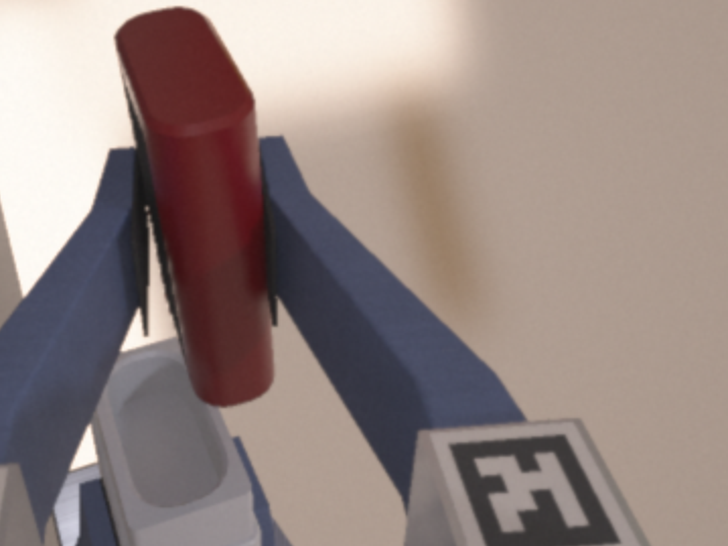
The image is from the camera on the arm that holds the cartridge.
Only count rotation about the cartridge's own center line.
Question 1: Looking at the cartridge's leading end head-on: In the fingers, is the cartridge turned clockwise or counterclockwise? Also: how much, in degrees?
12° clockwise
